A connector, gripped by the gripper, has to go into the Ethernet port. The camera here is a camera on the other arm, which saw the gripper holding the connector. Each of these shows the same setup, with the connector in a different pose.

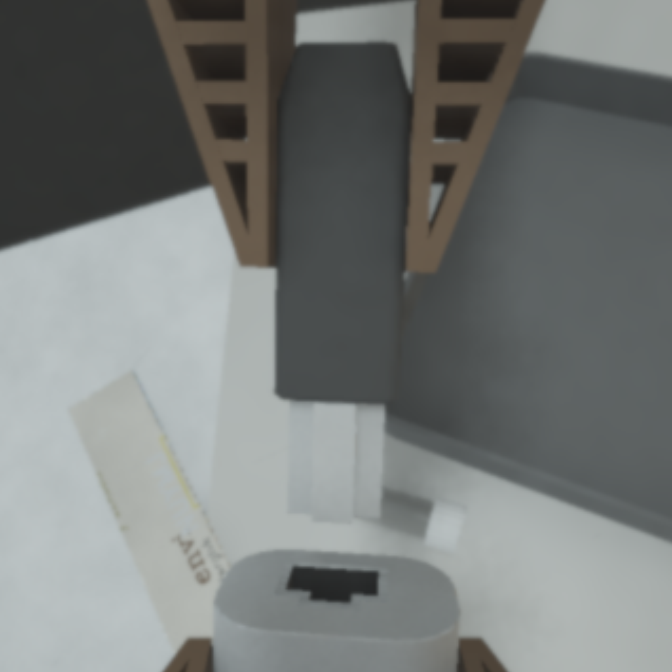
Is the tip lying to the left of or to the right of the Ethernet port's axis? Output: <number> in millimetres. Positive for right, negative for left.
0.0
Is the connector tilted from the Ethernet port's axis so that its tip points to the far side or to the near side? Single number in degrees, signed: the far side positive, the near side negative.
0
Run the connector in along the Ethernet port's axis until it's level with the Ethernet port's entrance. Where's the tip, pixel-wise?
[333, 580]

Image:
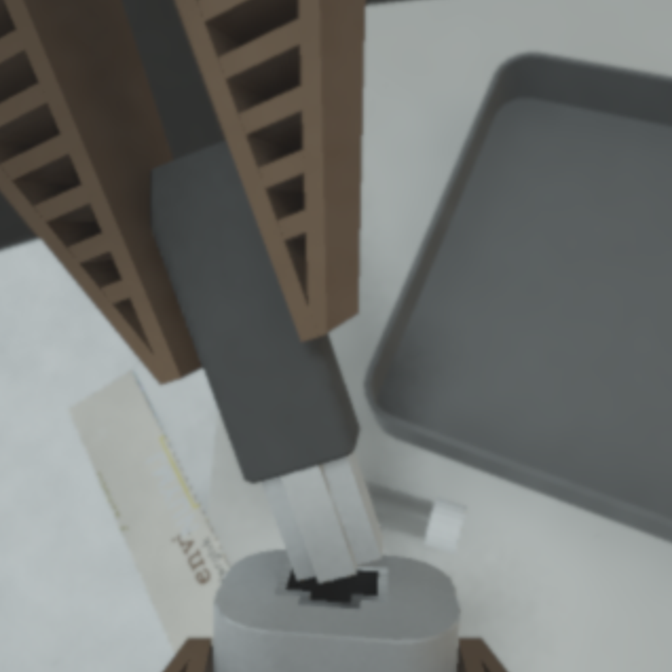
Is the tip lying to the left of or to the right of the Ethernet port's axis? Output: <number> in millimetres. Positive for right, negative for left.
+1.0
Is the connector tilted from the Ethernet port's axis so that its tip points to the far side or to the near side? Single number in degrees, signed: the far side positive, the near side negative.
-1
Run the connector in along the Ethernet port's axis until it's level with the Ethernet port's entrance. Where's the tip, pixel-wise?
[341, 574]

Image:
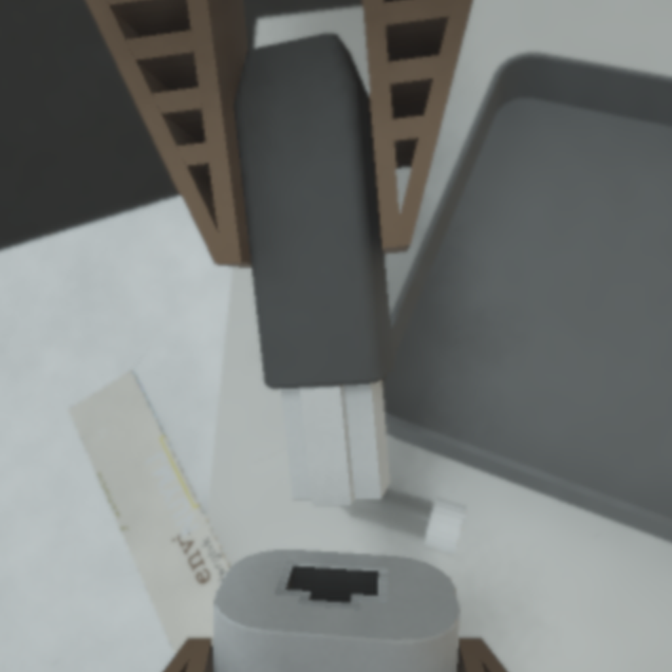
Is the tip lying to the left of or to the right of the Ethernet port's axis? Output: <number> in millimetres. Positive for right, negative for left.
+0.8
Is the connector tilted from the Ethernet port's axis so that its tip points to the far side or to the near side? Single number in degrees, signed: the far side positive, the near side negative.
-2
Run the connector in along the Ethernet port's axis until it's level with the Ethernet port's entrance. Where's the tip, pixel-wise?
[339, 575]

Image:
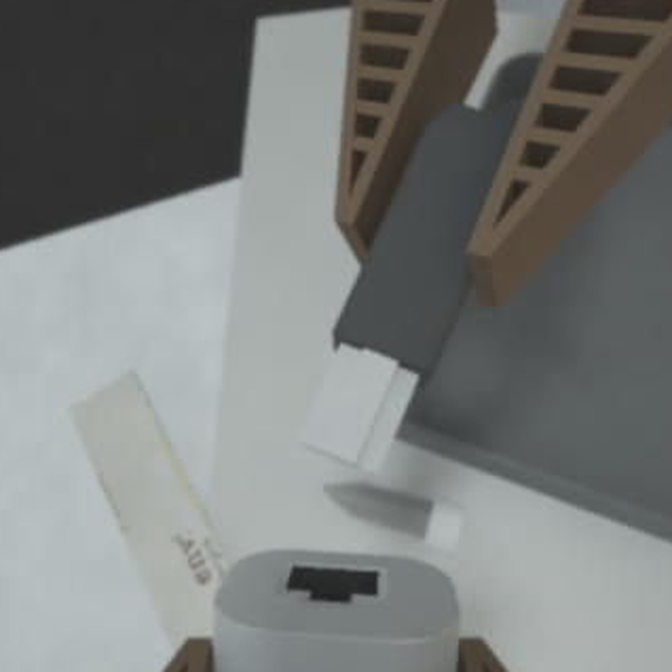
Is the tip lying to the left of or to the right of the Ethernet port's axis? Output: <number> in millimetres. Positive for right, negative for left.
0.0
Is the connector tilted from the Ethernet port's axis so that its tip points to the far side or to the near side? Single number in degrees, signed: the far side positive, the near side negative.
-21
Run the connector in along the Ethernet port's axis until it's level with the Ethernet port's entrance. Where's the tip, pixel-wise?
[334, 559]

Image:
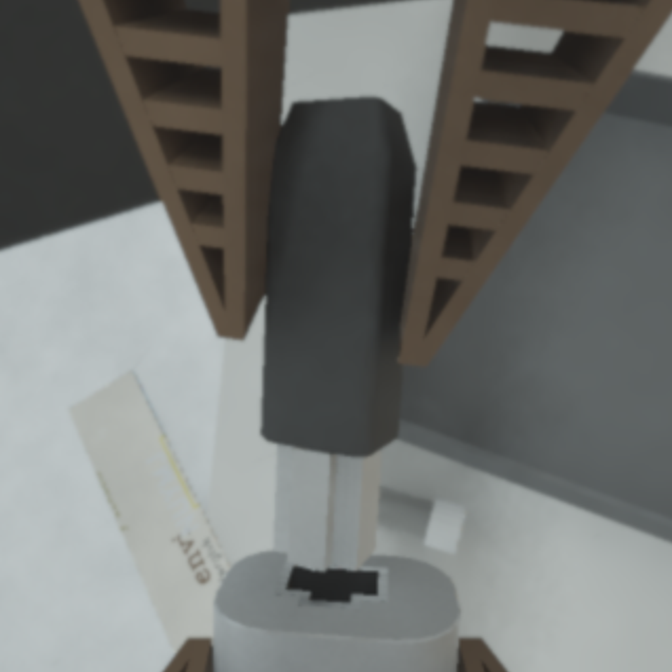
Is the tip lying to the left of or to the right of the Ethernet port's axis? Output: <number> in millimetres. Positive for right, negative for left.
-1.3
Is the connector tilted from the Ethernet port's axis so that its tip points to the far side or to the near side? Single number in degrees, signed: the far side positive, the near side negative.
-1
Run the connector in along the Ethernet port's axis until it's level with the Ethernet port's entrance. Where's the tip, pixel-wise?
[323, 583]

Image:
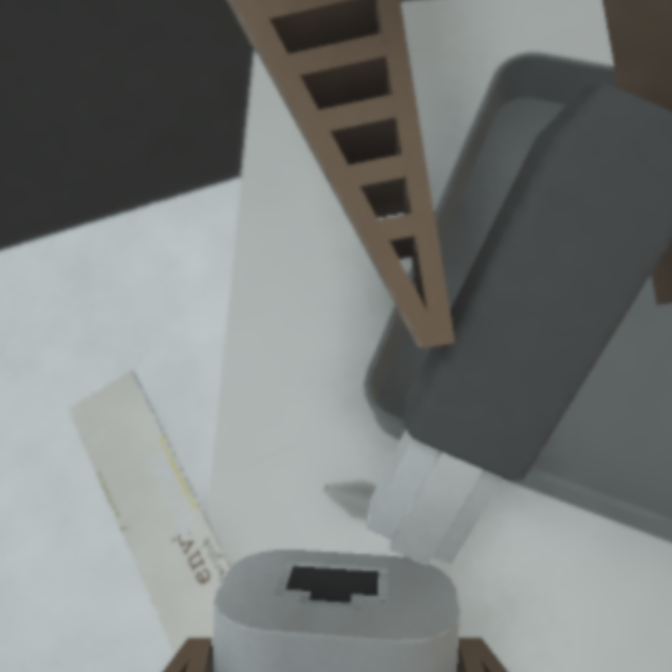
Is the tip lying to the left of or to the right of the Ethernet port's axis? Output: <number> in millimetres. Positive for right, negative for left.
+9.5
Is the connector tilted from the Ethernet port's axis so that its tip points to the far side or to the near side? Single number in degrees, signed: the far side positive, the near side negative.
+13
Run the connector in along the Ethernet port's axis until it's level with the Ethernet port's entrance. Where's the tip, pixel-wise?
[405, 584]

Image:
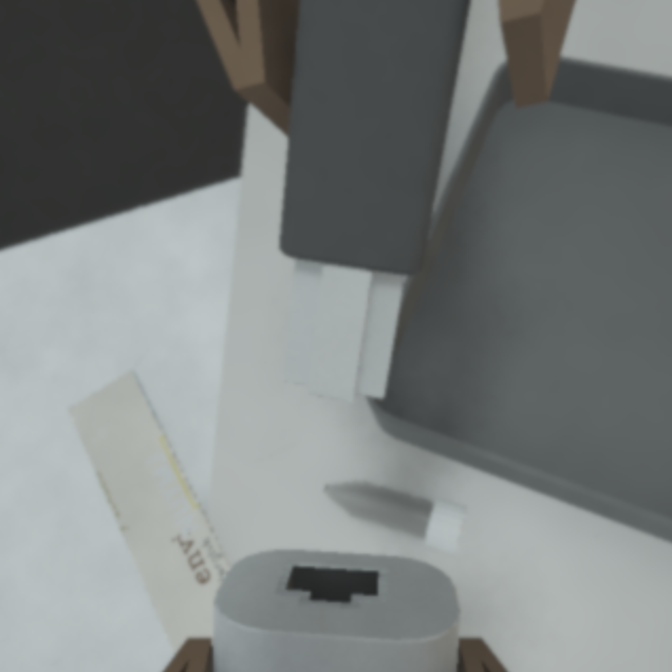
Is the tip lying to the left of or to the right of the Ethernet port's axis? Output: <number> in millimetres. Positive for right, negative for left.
-0.3
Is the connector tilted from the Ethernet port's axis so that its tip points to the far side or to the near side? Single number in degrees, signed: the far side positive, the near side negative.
+14
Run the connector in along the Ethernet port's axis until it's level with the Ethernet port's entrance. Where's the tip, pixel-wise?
[330, 597]

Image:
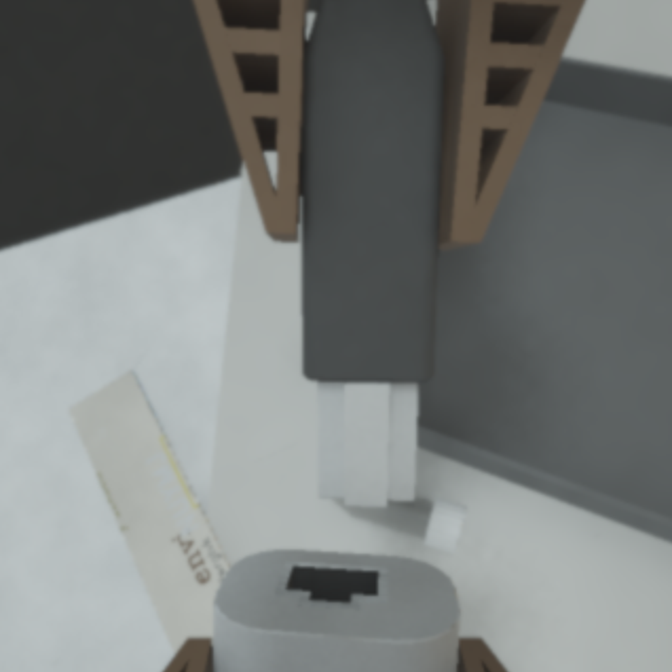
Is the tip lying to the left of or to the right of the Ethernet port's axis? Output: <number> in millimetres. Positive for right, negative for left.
+3.8
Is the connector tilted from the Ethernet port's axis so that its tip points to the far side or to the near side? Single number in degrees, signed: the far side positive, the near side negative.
+2
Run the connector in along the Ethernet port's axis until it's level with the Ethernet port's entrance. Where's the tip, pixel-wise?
[362, 589]
